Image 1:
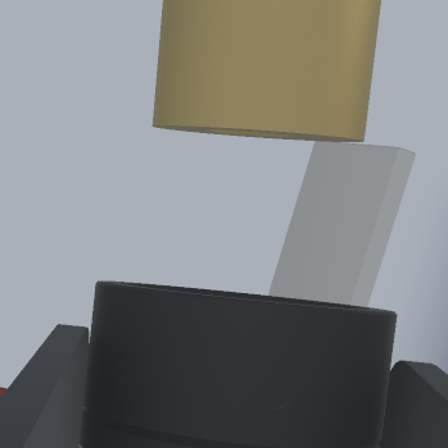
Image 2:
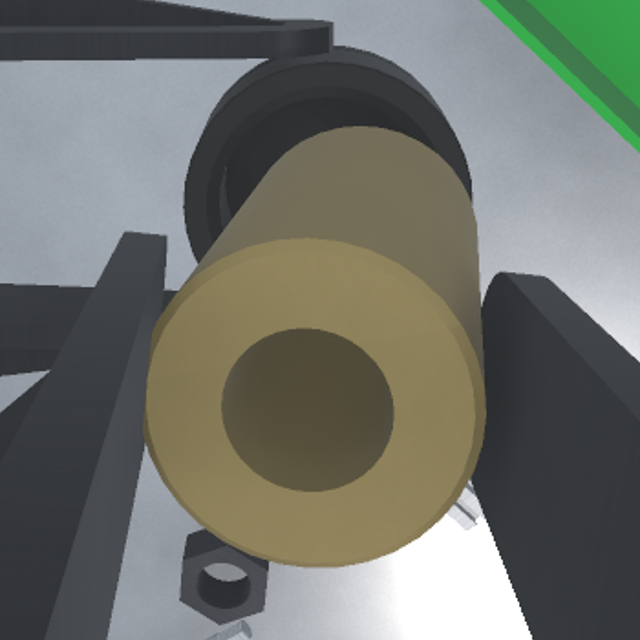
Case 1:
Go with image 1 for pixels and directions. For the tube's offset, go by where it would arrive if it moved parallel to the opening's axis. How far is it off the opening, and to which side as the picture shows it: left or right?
0.8 mm to the left
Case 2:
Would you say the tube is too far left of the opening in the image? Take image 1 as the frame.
Yes
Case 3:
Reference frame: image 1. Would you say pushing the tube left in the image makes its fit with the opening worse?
Yes
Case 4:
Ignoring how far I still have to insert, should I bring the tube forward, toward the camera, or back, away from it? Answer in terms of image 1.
I should bring it forward.
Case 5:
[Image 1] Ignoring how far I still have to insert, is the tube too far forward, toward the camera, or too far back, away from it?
It's too far back.
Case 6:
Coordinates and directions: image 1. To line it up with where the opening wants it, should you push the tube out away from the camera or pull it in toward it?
Pull in
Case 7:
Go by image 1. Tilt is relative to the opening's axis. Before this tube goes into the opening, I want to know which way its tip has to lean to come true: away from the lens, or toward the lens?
Toward the lens
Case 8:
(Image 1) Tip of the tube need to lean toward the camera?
Yes
